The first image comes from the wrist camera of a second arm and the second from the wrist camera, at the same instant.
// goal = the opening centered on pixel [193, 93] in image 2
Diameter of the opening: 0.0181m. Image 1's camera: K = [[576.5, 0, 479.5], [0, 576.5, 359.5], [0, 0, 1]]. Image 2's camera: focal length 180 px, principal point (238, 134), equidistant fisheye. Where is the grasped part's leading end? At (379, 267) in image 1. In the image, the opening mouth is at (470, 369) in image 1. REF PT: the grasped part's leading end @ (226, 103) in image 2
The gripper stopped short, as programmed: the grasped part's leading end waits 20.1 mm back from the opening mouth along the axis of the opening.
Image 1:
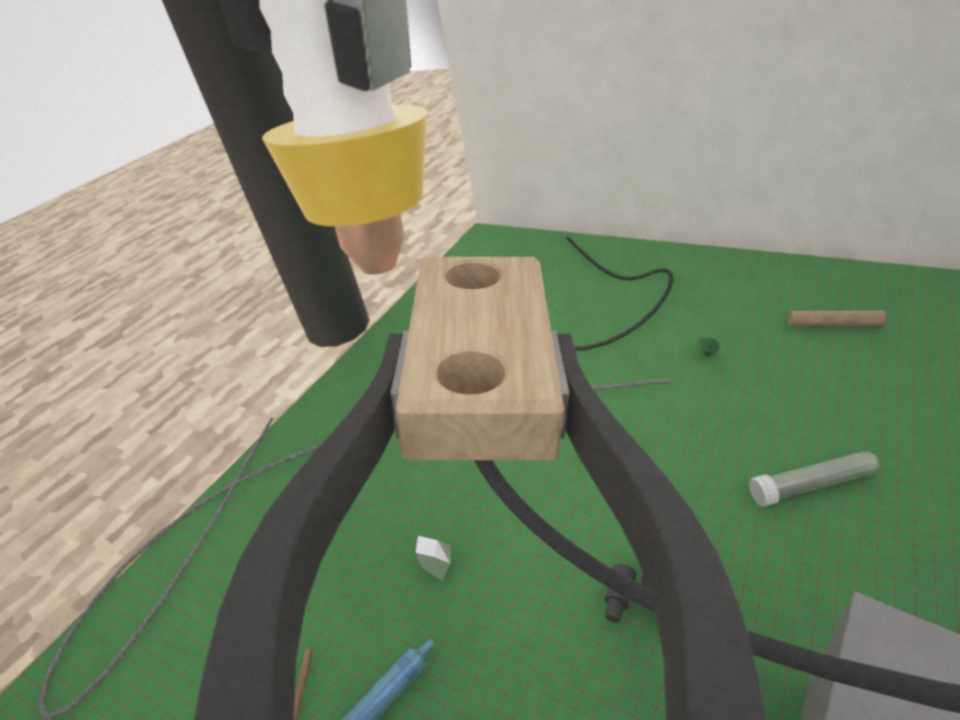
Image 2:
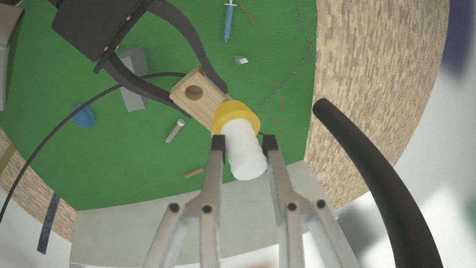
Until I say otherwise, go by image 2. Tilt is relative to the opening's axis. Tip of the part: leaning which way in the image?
Left
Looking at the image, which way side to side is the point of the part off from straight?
Left
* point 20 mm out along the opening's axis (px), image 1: (469, 304)
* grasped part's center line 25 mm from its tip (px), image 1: (357, 172)
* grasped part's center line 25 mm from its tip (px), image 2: (232, 121)
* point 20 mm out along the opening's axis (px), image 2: (192, 105)
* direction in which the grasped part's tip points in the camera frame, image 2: [-0.25, -0.69, 0.68]
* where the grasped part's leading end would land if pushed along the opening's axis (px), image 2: (224, 91)
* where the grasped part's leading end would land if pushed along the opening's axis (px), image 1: (386, 329)
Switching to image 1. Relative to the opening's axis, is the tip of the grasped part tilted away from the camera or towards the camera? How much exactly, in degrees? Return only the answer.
5.2 deg towards
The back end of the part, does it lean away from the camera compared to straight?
Yes
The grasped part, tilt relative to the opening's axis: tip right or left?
right
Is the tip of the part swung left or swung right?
It's swung right.
